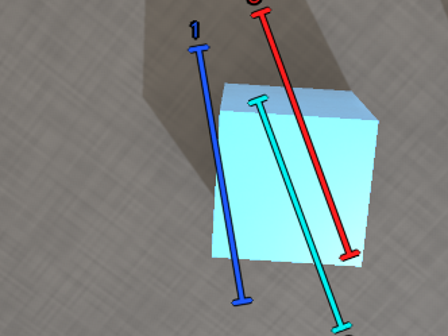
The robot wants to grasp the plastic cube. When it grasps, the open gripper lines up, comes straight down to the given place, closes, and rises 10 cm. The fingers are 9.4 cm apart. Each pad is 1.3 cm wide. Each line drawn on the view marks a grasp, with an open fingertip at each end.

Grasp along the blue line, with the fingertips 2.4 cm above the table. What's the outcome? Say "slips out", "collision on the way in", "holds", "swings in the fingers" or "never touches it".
holds
